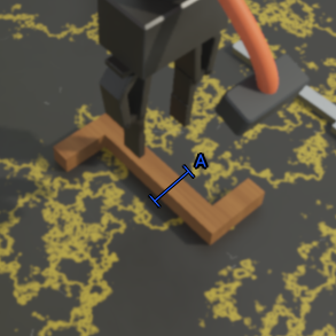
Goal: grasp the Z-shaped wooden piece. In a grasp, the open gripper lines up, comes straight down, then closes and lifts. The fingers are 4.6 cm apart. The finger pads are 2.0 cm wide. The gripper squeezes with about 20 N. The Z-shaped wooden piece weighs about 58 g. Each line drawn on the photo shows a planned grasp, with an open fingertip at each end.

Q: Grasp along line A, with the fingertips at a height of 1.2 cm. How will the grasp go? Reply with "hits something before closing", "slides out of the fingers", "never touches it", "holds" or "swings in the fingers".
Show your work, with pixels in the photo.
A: Open fingertips: (154, 201) and (188, 171)
Way in: clear.
The fingers overlap it by 0.7 cm from their tips.
Width at the pads: 2.0 cm
Once gripped, the pads press on it head-on.
Weight: about 58 g
Center of mass: (156, 174), 1.9 cm horizontally from the middle of where it's gripped
The pads can hold that.
Answer: holds
